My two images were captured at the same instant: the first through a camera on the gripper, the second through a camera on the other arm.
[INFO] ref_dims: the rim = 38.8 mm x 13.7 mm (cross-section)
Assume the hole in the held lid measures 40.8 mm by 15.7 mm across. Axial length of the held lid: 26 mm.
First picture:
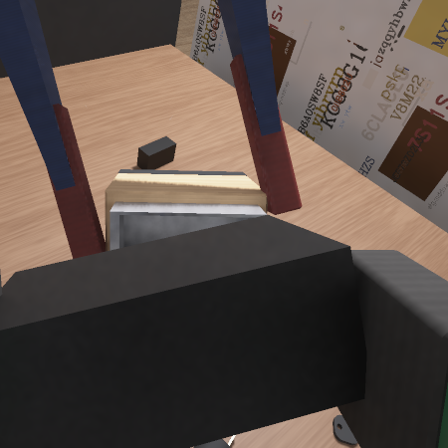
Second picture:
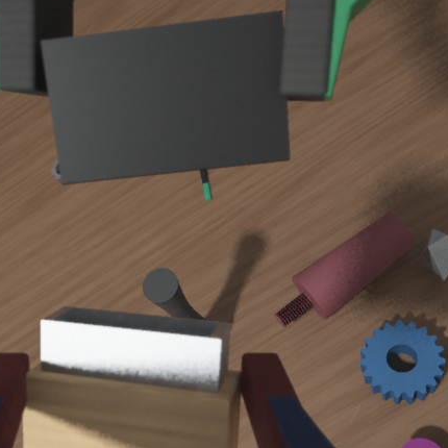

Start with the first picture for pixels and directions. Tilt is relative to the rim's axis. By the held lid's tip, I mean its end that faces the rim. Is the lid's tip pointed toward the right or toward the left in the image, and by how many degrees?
Toward the left, 7°
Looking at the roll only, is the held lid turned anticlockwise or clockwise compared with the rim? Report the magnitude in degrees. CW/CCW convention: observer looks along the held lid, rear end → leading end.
Anticlockwise, 12°
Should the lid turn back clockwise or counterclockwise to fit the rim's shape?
clockwise
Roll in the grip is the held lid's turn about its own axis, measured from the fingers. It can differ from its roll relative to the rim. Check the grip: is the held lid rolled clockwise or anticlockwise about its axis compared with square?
Anticlockwise
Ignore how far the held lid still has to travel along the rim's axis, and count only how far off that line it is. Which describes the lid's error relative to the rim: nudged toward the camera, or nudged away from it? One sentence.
It's nudged toward the camera.
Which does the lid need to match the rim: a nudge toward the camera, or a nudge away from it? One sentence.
It needs a nudge away from the camera.
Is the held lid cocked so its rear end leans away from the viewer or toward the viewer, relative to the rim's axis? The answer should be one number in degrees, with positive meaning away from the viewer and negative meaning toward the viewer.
-6
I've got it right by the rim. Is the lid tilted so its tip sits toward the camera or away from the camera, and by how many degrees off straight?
Tip away from the camera, 6°
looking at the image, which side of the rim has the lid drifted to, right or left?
left
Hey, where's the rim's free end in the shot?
(187, 239)
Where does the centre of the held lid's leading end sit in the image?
(156, 293)
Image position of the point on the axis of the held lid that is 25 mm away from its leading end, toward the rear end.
(177, 364)
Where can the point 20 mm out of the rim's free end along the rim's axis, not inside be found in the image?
(192, 269)
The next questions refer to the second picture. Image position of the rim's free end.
(136, 321)
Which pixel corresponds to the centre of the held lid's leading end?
(174, 167)
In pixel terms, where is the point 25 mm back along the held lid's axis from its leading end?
(161, 36)
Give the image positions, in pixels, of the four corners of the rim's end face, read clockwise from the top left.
(41, 320), (64, 306), (231, 322), (220, 339)
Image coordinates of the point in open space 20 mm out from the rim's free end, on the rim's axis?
(139, 229)
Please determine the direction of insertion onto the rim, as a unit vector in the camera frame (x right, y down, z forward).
[-0.03, 0.98, 0.22]
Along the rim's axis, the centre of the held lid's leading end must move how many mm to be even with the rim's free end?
33.2 mm
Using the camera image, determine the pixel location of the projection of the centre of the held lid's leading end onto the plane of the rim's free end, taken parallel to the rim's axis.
(167, 325)
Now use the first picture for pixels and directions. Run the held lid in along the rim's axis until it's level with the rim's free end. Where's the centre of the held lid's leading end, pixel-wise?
(159, 237)
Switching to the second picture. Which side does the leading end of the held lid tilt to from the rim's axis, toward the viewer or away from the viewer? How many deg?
Away, 4°
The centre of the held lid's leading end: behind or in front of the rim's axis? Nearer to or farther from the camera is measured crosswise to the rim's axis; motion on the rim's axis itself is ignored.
In front
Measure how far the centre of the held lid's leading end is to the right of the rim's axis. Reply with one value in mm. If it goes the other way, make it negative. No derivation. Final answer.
6.7
